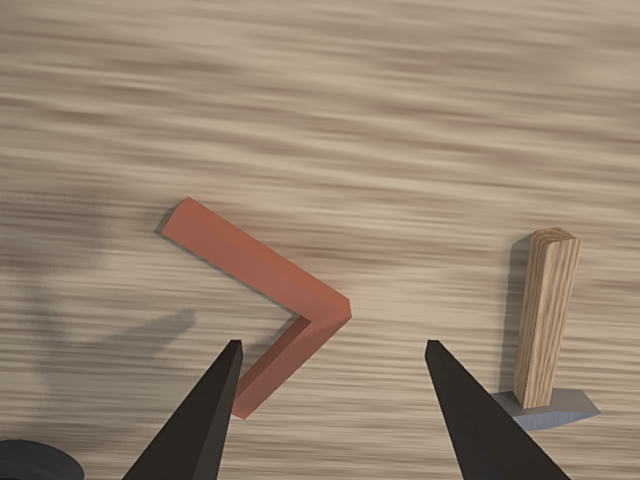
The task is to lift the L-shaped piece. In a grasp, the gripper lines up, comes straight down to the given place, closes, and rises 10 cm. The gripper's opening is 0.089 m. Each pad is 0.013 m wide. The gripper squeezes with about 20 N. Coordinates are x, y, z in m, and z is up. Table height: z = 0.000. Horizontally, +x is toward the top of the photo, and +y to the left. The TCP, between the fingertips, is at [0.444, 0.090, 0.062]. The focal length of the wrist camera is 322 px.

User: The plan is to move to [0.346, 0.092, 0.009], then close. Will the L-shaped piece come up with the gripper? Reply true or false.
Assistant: false
